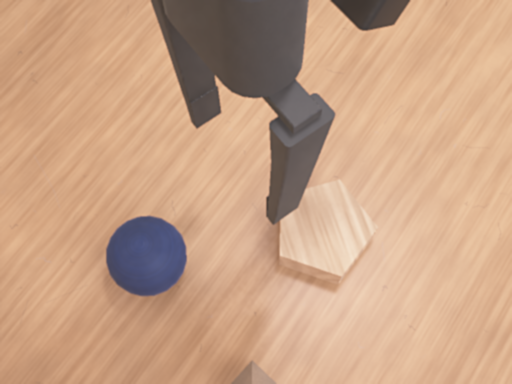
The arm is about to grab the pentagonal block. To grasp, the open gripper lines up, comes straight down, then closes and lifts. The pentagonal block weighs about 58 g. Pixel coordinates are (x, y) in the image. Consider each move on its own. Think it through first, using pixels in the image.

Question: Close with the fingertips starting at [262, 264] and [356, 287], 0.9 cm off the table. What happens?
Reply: Way in: clear.
The fingers overlap it by 1.6 cm from their tips.
Width at the pads: 5.1 cm
Once gripped, the pads press on it about 20° from head-on.
Weight: about 58 g
Center of mass: [322, 231], 3.2 cm horizontally from the middle of where it's gripped
The pads can hold that.
Answer: It's held firmly, and lifts cleanly.

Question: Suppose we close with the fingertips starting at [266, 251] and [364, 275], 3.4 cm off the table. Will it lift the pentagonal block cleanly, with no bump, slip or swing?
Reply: Way in: clear.
Between the pads: nothing. They close 0.9 cm short of it.
Answer: No

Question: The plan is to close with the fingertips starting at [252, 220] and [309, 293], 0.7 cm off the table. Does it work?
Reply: Way in: clear.
The fingers overlap it by 1.8 cm from their tips.
They only catch its edge, so the first finger pushes it aside.
Answer: No
